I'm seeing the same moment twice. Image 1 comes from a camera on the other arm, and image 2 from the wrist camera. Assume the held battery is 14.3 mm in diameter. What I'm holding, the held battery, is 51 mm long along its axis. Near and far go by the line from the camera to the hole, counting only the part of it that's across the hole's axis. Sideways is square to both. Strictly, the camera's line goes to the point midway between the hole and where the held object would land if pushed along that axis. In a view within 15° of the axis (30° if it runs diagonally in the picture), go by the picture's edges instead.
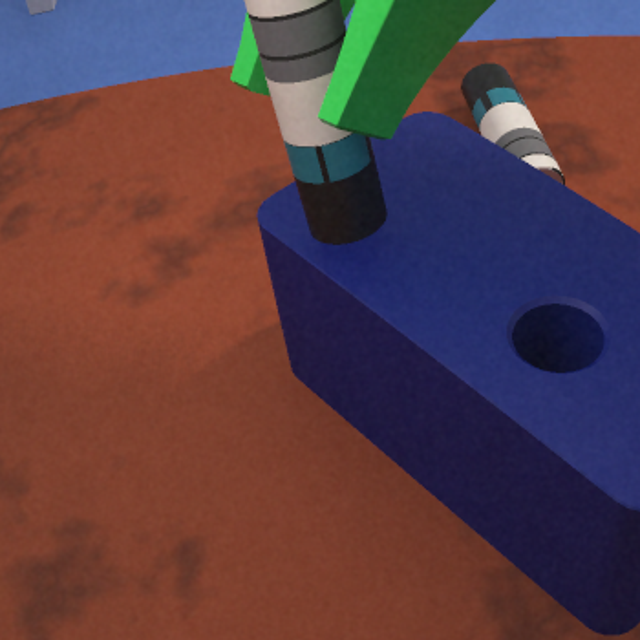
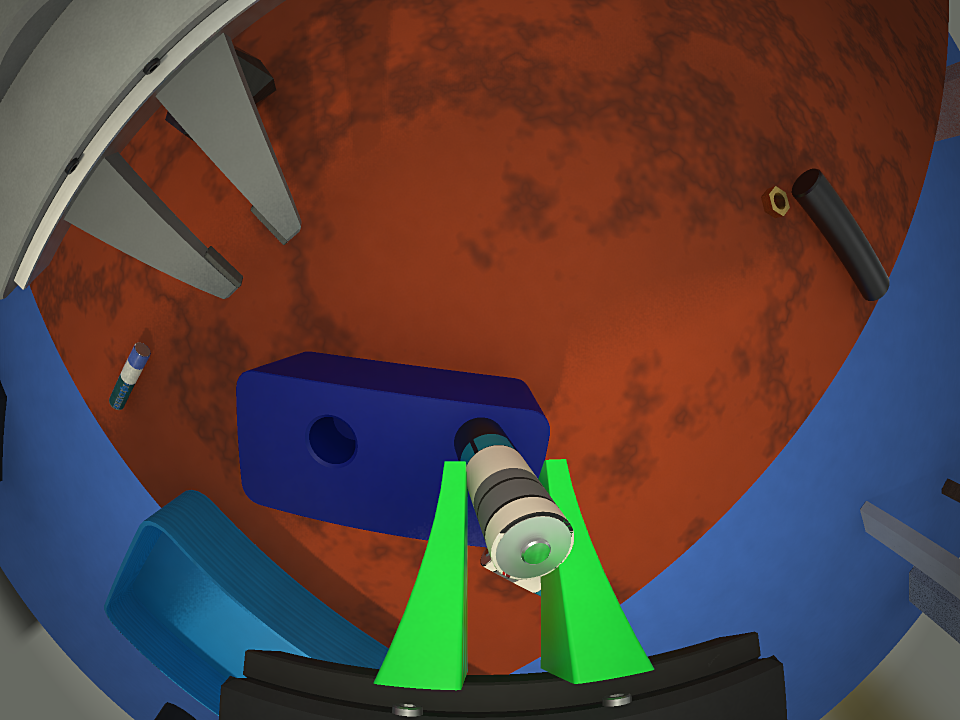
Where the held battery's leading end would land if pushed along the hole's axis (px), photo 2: (479, 438)
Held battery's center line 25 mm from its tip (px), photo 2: (499, 482)
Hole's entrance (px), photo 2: (330, 442)
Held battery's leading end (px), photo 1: (348, 222)
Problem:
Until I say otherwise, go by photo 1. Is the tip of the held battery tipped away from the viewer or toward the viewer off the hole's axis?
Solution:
Toward
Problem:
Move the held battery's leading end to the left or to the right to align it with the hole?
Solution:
Right
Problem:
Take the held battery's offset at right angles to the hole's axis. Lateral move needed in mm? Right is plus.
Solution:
35.6 mm
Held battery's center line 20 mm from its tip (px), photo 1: (324, 128)
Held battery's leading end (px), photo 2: (479, 441)
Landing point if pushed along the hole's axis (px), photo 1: (349, 232)
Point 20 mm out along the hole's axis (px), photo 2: (304, 469)
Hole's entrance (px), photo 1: (558, 333)
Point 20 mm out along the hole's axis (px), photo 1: (567, 245)
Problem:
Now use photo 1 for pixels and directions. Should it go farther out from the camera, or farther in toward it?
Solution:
Farther in toward the camera, 26.6 mm.
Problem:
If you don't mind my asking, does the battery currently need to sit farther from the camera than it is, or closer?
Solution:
closer
